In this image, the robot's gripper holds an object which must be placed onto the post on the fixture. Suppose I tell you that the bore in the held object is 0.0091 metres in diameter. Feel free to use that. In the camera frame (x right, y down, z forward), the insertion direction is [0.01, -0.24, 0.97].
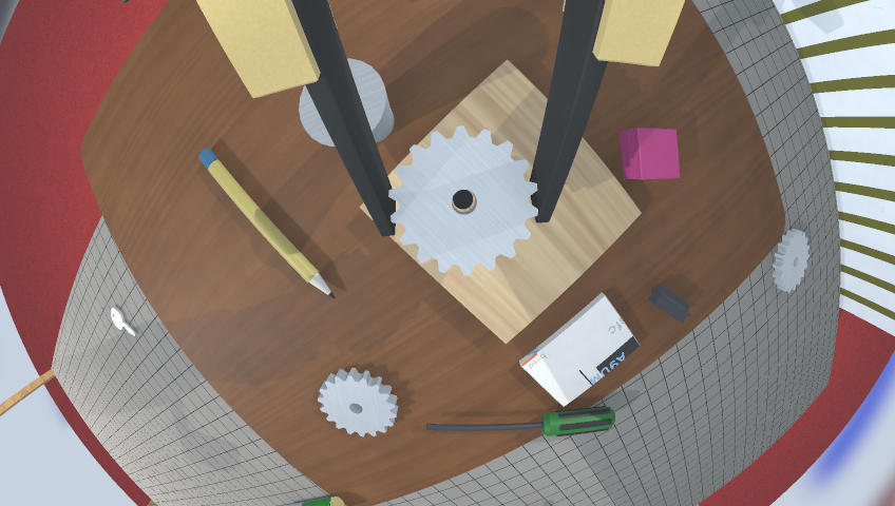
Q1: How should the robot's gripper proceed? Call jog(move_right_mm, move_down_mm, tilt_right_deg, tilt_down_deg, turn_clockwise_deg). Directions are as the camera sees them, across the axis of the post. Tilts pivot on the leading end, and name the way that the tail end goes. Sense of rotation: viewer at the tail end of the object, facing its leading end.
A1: jog(0.0, 0.1, 0, 0, 0)

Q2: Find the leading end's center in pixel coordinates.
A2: (463, 200)

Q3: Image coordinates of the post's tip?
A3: (463, 199)

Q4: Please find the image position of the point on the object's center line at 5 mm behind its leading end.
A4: (463, 201)

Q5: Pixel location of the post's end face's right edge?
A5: (473, 199)

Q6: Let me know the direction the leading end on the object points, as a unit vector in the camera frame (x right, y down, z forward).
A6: [0.01, -0.23, 0.97]

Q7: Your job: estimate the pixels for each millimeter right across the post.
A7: 2.5

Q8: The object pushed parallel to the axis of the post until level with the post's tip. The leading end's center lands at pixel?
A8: (462, 199)

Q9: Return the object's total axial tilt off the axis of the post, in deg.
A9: 0°
